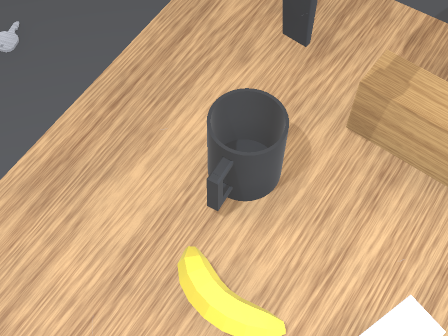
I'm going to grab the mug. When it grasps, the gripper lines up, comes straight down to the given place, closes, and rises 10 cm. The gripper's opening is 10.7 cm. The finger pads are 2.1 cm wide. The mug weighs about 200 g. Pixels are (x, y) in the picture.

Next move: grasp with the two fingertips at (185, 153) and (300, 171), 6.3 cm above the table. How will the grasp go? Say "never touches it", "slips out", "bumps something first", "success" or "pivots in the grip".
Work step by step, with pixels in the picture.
Way in: clear.
The fingers overlap it by 2.3 cm from their tips.
Width at the pads: 4.5 cm
Once gripped, the pads press on it head-on.
Weight: about 200 g
Center of mass: (242, 154), 2.6 cm horizontally from the middle of where it's gripped
The pads can hold that.
Answer: success
